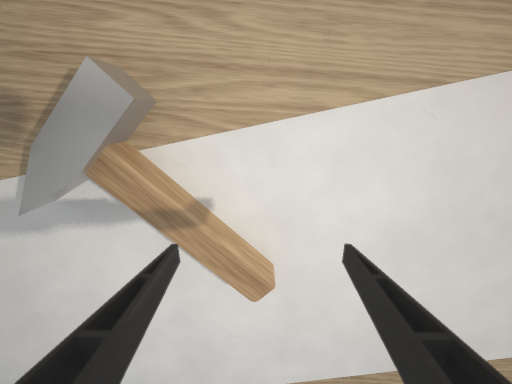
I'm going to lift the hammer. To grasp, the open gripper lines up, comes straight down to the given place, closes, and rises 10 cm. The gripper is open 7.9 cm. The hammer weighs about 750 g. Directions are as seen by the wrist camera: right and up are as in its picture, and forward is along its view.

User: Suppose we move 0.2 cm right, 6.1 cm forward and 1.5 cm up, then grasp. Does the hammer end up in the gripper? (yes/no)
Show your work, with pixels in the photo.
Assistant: Open fingertips: (209, 211) and (314, 210)
Their height above the table: 1.4 cm
Way in: a finger hits the hammer at (202, 223).
Answer: no

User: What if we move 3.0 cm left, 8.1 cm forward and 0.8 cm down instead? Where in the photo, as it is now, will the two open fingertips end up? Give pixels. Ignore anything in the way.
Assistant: (176, 236) and (269, 236)

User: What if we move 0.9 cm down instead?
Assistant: (179, 271) and (343, 271)
